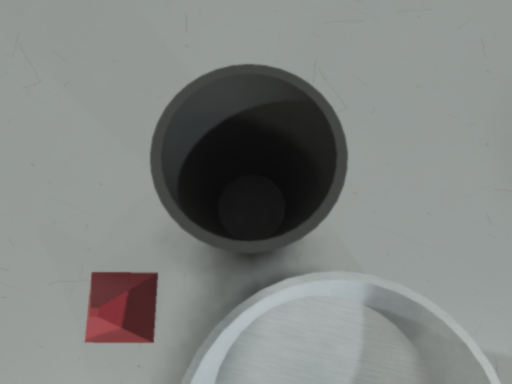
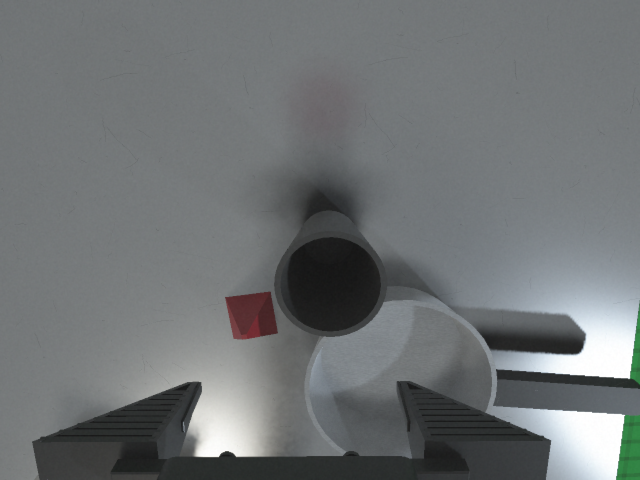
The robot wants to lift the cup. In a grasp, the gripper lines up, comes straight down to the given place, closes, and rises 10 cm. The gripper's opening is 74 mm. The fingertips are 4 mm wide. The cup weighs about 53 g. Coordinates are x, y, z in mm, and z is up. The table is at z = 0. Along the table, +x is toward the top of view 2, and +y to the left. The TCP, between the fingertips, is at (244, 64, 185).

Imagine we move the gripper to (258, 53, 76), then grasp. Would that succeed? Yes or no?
Yes

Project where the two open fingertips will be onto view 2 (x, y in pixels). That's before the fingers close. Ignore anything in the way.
(263, 262) and (388, 261)
